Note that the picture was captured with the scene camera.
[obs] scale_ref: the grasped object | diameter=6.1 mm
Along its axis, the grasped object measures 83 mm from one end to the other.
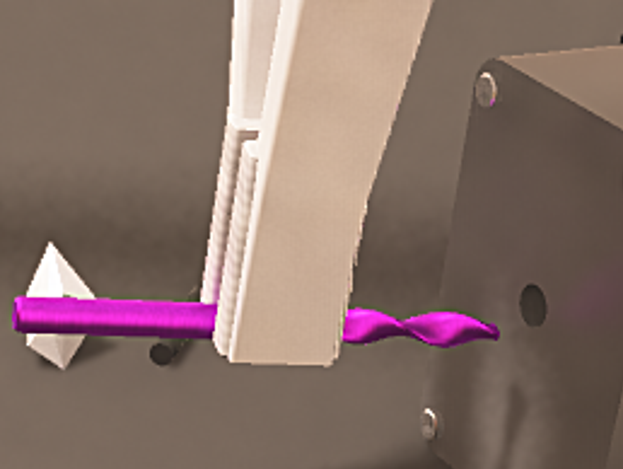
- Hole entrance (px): (533, 306)
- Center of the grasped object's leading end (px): (493, 331)
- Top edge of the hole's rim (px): (530, 283)
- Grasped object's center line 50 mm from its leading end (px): (208, 321)
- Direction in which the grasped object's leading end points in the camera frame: [0.99, 0.02, 0.16]
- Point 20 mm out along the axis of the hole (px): (433, 321)
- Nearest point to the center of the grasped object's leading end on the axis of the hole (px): (500, 311)
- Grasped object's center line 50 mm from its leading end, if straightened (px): (235, 372)
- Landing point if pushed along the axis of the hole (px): (526, 326)

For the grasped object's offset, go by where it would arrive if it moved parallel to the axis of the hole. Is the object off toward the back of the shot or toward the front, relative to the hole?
Toward the back

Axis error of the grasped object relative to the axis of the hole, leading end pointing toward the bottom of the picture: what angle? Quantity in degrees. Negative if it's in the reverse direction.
11

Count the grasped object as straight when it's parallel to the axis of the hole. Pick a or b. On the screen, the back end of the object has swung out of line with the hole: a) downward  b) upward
b

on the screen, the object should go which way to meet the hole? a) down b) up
b

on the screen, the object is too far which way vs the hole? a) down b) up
a

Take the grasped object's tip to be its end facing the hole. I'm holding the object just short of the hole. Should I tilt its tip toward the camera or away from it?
Away from the camera.
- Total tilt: 17°
